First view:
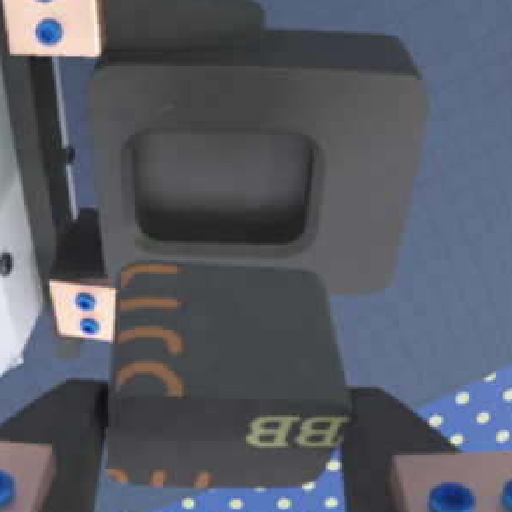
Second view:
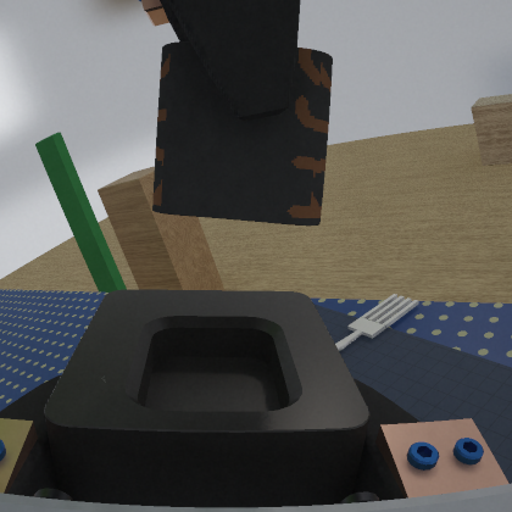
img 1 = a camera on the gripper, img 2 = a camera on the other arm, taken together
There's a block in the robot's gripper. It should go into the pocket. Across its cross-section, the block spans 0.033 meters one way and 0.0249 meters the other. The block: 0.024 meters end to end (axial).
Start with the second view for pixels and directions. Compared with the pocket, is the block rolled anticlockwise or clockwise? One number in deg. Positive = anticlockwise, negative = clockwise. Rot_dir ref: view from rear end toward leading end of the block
-7

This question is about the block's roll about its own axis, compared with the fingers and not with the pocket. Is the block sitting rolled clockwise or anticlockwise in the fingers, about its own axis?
Clockwise

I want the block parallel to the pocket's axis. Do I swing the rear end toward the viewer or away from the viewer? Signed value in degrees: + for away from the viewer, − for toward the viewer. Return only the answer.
-5

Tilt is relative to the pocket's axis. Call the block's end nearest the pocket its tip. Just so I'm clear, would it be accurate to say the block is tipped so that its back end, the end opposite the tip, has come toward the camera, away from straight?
No

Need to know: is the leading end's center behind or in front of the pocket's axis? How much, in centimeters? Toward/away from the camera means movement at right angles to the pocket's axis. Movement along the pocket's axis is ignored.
In front, 0.02 cm

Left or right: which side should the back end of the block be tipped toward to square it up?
Left
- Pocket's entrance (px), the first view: (221, 197)
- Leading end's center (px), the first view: (215, 318)
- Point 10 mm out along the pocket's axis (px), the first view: (220, 230)
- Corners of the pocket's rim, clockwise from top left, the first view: (128, 136), (317, 141), (305, 251), (136, 247)
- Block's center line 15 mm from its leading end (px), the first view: (220, 393)
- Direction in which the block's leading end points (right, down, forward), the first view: [-0.04, -0.67, 0.74]
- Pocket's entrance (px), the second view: (213, 355)
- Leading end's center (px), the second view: (240, 209)
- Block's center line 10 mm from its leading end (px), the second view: (244, 150)
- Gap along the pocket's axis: 2.79 cm
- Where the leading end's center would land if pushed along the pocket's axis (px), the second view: (235, 356)
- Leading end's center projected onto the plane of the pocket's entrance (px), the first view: (219, 214)
